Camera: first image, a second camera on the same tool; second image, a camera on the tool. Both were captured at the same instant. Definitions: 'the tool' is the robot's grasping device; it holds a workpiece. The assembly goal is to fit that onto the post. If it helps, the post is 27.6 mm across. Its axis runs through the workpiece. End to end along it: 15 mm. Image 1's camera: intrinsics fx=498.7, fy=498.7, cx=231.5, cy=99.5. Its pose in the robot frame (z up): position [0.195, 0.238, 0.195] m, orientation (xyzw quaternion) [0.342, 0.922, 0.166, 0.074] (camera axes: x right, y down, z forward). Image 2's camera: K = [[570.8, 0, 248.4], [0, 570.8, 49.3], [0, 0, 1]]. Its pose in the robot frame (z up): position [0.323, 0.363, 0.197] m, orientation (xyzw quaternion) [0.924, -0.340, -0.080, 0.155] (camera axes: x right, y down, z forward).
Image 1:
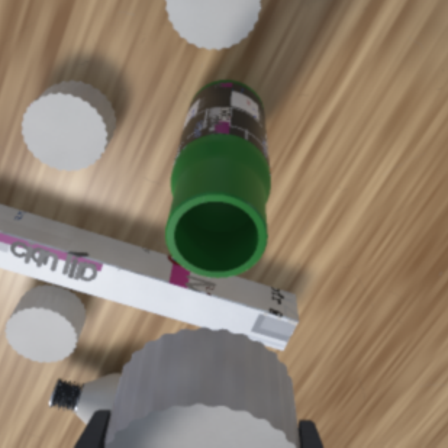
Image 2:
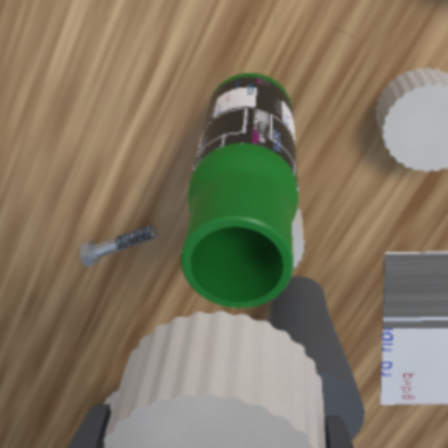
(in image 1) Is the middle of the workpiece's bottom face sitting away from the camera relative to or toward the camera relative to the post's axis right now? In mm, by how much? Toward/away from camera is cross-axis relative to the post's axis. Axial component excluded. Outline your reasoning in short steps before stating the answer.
Image 1: leading end at (205, 393), post at (216, 237)
Image 2: leading end at (222, 390), post at (236, 265)
Let g be the gap along the axis, d the offset away from image 1's camera, and s the offset to the right in image 1
s ≈ 0.5 mm
In image 1 it looks 29.6 mm out along the axis: 0.59 g + 0.8 d = 29.6
In image 2 it looks 20.4 mm out along the axis: 0.65 g - 0.76 d = 20.4
Solving: g = 40.1 mm, d = 7.4 mm
So: 7.4 mm away
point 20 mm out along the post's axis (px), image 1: (211, 291)
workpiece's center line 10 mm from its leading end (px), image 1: (203, 444)
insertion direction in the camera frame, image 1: [0.02, -0.36, 0.93]
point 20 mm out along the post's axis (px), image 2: (230, 331)
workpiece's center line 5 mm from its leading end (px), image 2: (219, 417)
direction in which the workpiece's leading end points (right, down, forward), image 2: [0.06, -0.32, 0.94]
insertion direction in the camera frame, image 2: [0.04, -0.34, 0.94]
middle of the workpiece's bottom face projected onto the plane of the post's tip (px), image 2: (236, 240)
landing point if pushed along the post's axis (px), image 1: (216, 260)
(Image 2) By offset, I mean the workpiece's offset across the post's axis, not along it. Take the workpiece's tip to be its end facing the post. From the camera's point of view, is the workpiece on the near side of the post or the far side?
The near side.
